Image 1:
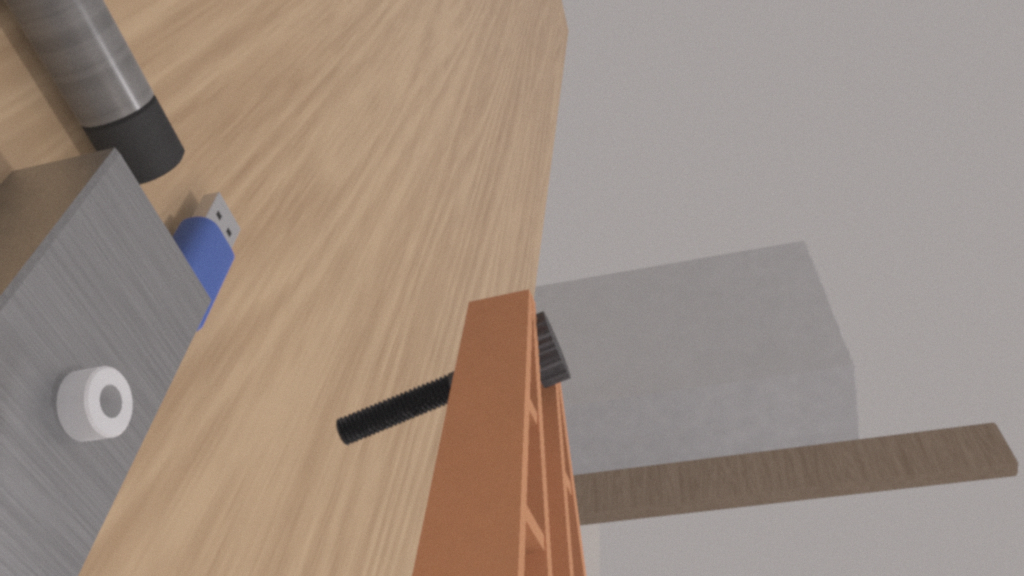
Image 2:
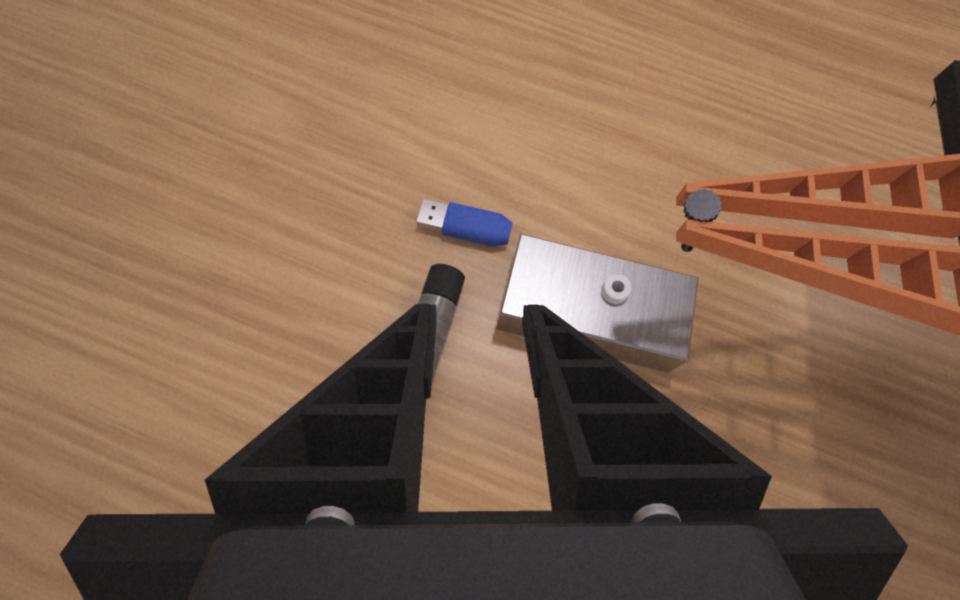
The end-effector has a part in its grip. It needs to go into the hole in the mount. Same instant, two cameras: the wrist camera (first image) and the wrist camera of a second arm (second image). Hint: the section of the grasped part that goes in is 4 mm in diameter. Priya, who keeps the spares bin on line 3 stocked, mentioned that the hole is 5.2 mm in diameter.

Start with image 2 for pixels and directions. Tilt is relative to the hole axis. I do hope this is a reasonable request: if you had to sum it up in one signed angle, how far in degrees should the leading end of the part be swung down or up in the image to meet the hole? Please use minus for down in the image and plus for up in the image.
-2°

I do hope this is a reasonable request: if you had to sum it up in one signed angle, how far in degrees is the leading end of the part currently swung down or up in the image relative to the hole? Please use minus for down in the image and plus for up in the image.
+2°

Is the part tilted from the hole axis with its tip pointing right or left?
Right

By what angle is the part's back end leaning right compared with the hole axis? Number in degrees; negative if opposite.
-14

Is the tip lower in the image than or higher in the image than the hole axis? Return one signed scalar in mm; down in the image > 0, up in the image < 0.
1

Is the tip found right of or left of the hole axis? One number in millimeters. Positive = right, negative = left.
12

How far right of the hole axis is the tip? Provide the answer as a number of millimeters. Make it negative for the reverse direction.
12
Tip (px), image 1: (342, 432)
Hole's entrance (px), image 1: (111, 401)
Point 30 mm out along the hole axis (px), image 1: (289, 372)
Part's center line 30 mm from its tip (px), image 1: (547, 348)
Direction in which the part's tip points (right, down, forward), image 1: [-0.92, 0.38, 0.08]
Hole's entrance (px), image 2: (618, 286)
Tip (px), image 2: (687, 246)
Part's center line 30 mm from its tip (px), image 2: (702, 206)
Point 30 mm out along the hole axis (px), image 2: (642, 255)
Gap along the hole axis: 40 mm
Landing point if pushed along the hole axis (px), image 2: (647, 289)
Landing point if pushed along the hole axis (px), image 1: (85, 469)
